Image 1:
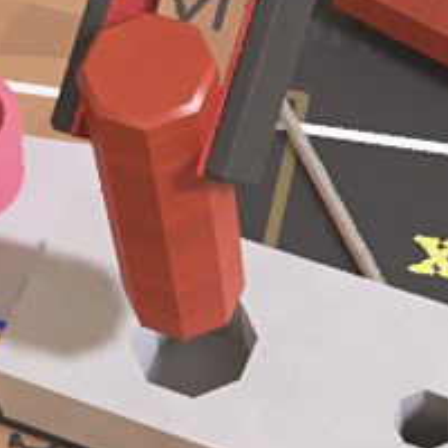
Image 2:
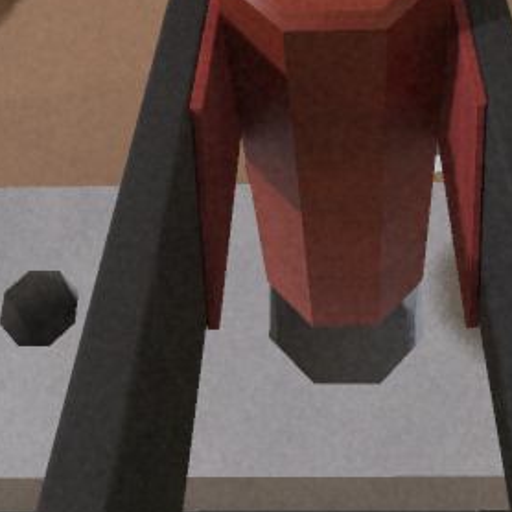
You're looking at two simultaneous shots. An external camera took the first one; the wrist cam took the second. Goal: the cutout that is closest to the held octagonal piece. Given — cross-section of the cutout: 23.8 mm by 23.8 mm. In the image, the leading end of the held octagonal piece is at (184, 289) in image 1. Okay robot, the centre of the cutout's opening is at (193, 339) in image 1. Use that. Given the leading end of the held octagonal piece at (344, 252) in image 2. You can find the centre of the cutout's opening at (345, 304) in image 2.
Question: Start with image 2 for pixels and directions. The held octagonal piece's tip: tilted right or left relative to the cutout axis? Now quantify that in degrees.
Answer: 0 degrees

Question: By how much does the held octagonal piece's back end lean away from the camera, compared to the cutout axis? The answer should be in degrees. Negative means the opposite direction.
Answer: 0

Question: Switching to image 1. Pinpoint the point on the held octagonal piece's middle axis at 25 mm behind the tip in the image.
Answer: (173, 225)

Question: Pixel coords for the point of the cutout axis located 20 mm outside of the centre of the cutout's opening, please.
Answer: (184, 292)

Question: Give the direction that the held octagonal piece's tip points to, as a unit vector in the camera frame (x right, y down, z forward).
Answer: [0.15, 0.54, 0.83]

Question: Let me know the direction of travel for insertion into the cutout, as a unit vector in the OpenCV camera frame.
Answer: [0.16, 0.55, 0.82]

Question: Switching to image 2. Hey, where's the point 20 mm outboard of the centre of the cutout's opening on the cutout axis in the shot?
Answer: (345, 256)

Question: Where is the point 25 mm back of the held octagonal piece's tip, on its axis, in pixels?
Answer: (341, 176)

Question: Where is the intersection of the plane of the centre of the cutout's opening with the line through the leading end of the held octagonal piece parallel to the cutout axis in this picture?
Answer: (344, 304)

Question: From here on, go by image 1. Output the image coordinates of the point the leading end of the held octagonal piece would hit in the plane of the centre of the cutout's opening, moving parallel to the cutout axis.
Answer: (194, 339)
